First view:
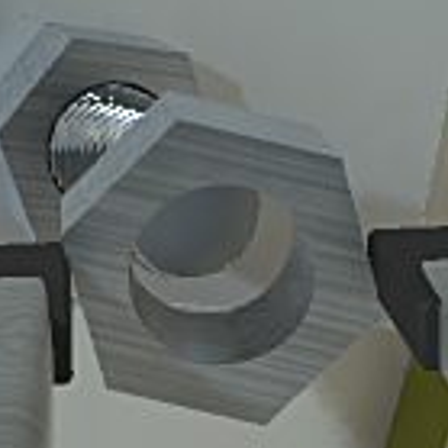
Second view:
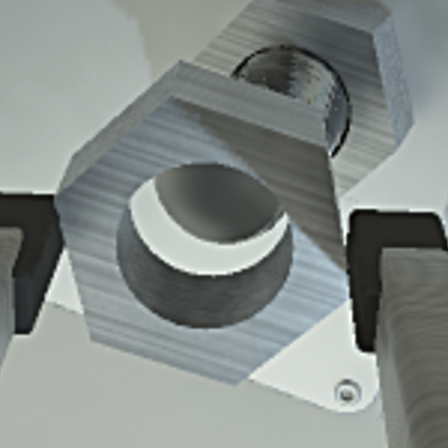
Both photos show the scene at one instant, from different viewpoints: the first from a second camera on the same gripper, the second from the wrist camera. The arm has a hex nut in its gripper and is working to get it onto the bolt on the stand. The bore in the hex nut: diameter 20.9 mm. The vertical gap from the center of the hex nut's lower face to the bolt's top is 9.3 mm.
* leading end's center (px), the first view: (207, 232)
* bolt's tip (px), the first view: (194, 209)
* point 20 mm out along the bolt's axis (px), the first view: (254, 254)
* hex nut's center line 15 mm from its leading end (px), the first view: (220, 270)
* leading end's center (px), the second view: (210, 200)
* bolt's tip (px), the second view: (218, 178)
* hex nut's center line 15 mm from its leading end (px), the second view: (205, 242)
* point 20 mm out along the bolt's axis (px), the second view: (170, 226)
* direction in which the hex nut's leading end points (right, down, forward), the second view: [0.06, -0.44, 0.90]
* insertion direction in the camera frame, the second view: [0.32, -0.40, 0.86]
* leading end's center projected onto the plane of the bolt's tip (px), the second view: (230, 179)
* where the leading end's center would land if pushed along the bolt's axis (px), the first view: (181, 212)
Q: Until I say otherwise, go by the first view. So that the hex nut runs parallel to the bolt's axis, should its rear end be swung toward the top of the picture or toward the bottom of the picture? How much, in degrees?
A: up, 0.4°
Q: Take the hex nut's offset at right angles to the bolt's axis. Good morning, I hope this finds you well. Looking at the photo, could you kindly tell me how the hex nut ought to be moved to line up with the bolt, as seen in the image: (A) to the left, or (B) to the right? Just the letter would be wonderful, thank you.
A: B
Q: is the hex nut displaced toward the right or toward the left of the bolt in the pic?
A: toward the left
